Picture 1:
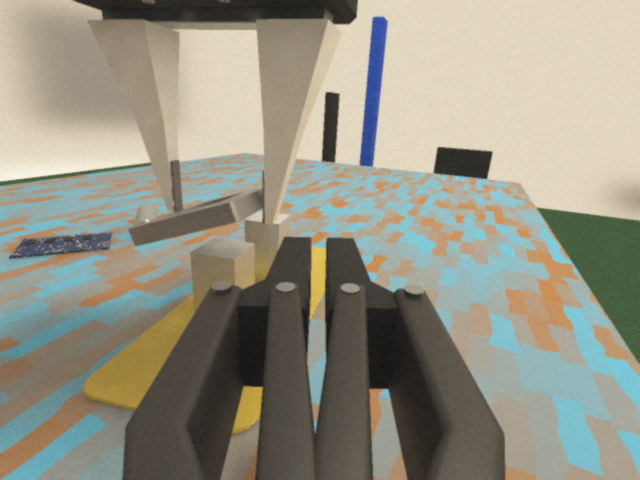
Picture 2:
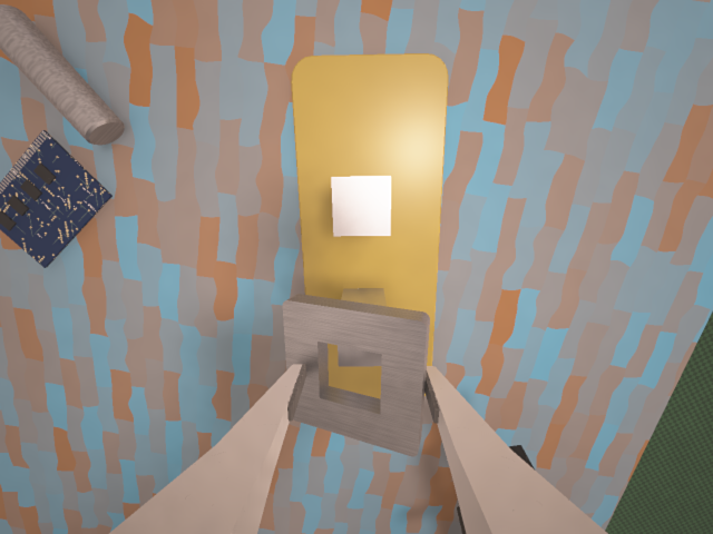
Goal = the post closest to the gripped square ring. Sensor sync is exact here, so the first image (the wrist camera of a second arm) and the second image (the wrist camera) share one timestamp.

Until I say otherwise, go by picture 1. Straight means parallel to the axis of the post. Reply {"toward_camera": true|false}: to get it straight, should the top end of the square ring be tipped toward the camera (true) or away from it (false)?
{"toward_camera": true}
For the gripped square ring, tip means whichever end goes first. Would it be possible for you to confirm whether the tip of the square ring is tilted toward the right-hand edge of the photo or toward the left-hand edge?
It is tilted toward the right-hand edge.
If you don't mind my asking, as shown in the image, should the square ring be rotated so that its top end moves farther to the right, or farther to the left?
Its top end should move 17° farther to the right.
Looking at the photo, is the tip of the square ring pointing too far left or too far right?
It's pointing too far right.
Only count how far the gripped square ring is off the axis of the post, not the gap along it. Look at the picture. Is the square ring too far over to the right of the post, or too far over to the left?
left
